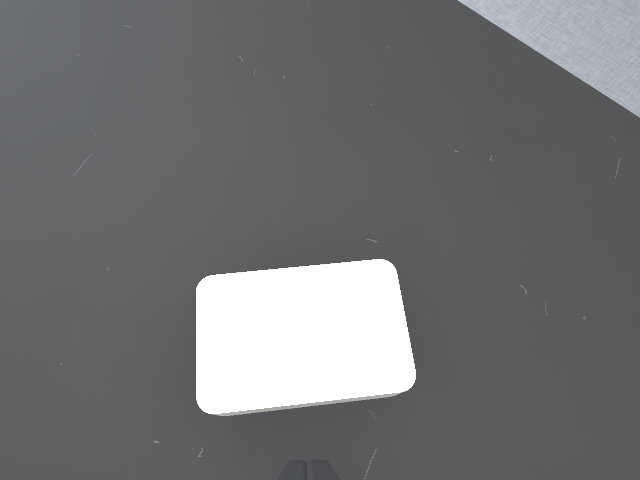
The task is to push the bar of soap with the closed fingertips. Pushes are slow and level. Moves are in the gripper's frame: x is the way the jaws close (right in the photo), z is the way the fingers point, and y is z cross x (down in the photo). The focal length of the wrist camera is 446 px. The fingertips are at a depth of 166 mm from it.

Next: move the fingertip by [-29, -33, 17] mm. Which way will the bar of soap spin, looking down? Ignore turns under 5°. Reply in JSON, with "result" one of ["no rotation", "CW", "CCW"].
{"result": "CW"}

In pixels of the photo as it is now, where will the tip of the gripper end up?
[234, 372]

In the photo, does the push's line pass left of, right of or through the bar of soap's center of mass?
Left of it

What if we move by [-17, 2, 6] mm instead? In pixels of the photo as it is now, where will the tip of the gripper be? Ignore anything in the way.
[262, 469]
